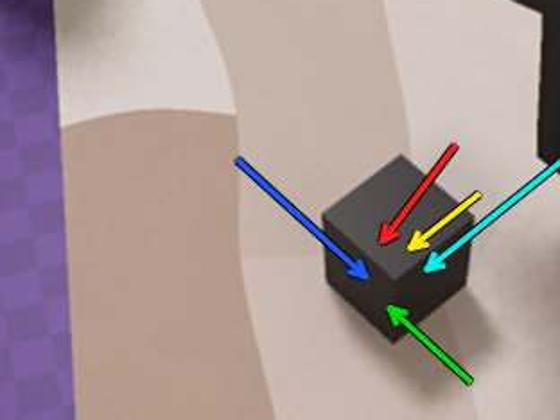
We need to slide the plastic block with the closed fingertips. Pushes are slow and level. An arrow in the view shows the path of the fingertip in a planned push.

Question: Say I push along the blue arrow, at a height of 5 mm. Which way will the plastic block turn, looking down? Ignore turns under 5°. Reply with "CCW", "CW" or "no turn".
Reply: CCW
